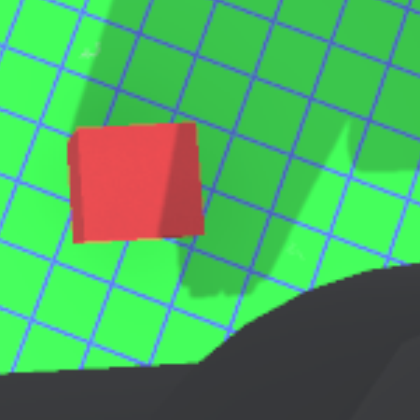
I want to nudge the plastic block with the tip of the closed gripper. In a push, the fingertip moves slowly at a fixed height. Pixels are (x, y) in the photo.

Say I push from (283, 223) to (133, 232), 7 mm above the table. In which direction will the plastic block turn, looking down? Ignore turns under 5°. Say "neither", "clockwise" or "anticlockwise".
clockwise
